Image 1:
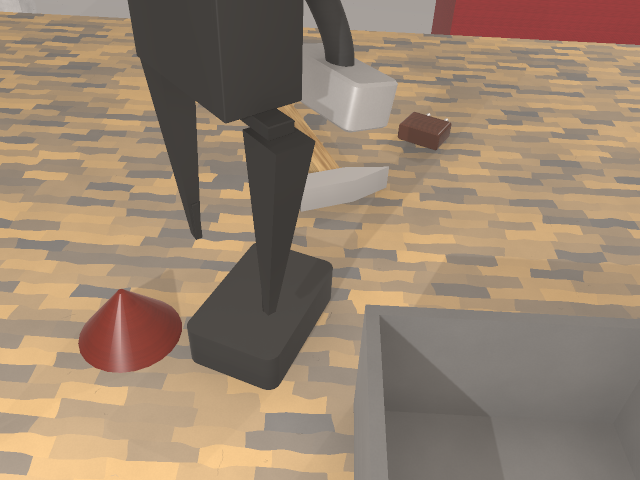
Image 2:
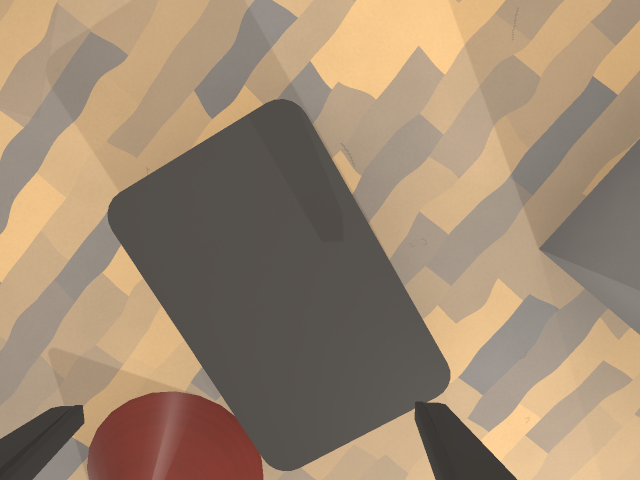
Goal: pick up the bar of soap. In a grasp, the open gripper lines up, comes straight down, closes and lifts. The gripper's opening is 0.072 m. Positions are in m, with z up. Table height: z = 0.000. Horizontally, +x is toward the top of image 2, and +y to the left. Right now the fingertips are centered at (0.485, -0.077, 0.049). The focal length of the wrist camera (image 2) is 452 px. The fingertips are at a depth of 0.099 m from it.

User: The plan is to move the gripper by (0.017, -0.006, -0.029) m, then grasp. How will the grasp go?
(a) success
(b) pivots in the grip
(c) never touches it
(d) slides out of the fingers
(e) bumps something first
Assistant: a
